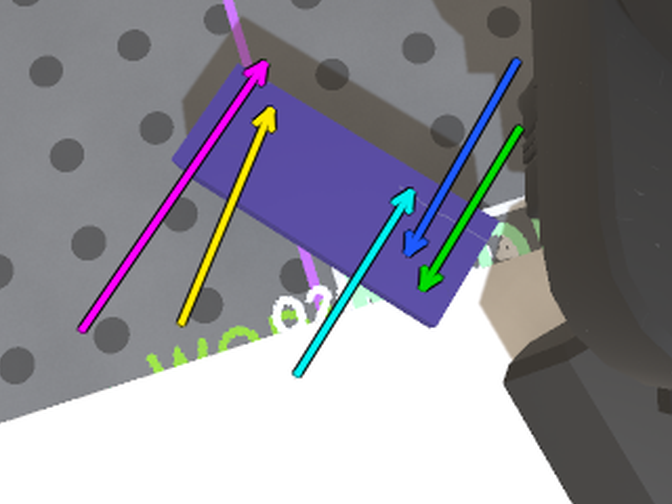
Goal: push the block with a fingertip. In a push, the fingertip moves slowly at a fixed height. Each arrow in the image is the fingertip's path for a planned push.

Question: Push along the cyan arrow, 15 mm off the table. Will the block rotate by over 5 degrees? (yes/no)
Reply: yes
